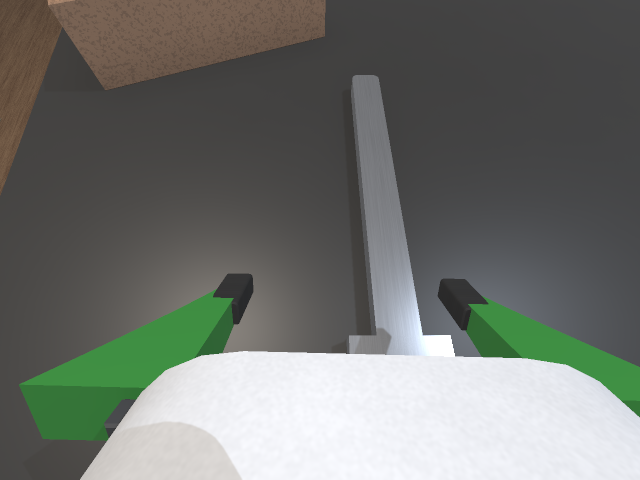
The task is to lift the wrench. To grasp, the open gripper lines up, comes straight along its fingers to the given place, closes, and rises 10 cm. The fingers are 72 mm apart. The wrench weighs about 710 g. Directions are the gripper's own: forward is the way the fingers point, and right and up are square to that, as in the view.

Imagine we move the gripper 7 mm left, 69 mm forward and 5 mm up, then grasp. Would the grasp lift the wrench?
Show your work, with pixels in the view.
Open fingertips: (267, 221) and (384, 224)
Their height above the table: 10 mm
Way in: a finger hits the wrench at (389, 235).
Answer: No

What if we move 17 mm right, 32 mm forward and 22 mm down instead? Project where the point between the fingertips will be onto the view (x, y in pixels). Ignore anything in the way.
(372, 294)

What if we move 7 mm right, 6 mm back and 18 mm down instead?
(363, 334)
